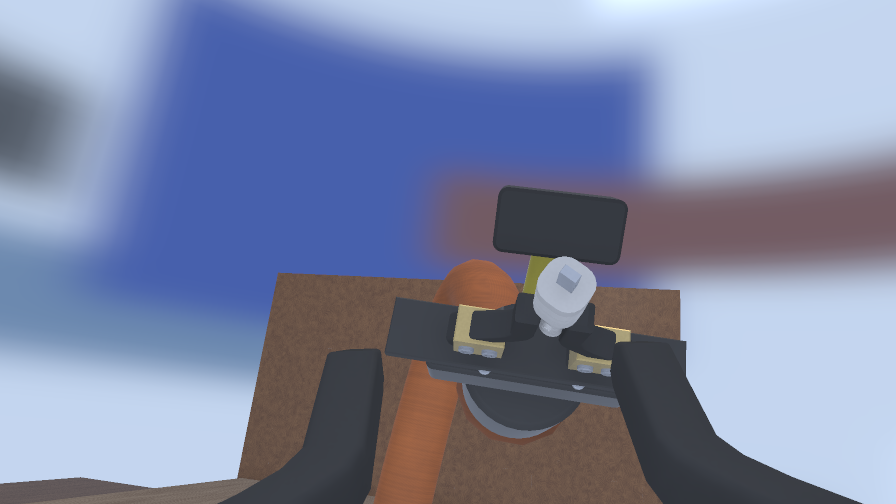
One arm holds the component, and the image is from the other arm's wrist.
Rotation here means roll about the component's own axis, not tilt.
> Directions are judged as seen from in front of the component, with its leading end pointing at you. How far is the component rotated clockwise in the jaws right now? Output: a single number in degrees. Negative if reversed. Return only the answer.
30
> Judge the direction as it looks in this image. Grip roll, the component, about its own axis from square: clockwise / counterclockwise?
clockwise
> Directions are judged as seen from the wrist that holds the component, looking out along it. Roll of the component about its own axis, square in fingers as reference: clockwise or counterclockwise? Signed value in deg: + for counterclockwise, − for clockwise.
30
